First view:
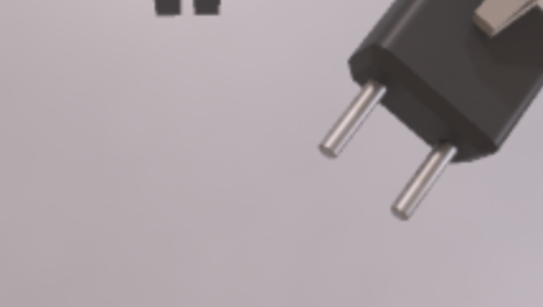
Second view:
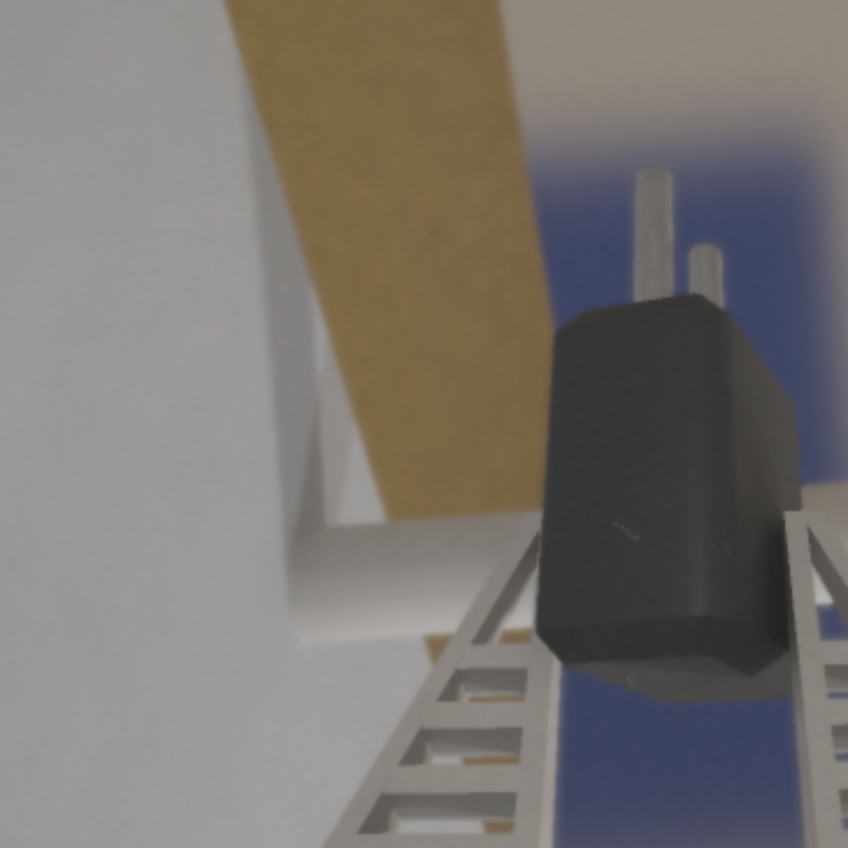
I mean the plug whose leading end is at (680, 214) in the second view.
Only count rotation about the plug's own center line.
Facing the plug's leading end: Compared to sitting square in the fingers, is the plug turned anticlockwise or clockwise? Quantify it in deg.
Clockwise, 19 degrees
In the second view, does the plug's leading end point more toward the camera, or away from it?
Away
